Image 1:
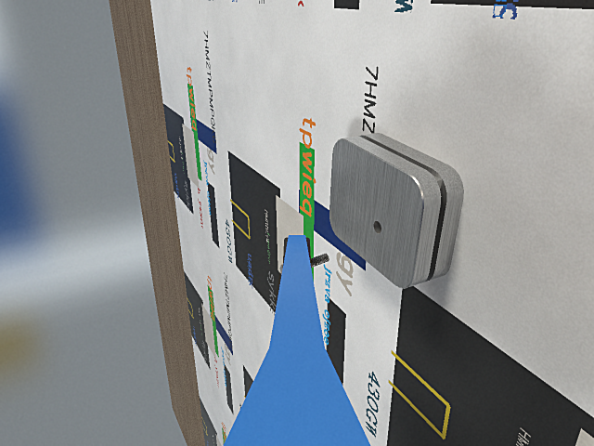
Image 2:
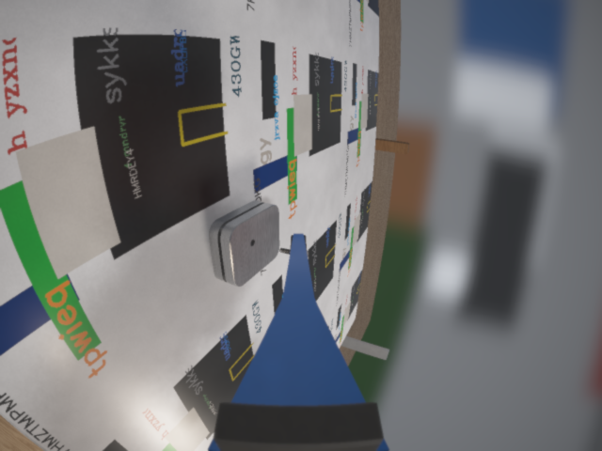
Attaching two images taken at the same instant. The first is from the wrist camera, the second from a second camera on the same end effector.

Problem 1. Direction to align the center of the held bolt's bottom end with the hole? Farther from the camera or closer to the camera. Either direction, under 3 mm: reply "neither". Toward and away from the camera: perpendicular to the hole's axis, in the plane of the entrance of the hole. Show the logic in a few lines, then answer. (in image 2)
Image 2: tip at (280, 250), hole at (252, 242)
Image 1: tip at (327, 257), hole at (377, 227)
Let g be the gap along the axis, d the offset away from image 2's camera, and s the offset downward in image 2
s ≈ -0.5 mm
In image 2 it looks 16.5 mm out along the axis: 0.84 g + 0.54 d = 16.5
In image 1 it looks 5.4 mm across the axis (down is positive): -0.93 d - 0.38 s = 5.4
Solving: g = 23.2 mm, d = -5.6 mm
Answer: farther
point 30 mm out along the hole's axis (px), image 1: (303, 246)
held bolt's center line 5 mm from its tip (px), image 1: (314, 262)
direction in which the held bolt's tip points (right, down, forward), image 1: [0.88, -0.29, 0.38]
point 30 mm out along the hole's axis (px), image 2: (294, 255)
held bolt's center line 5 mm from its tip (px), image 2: (288, 251)
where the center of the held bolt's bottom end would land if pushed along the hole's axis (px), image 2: (248, 240)
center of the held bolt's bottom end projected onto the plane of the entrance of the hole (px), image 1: (384, 241)
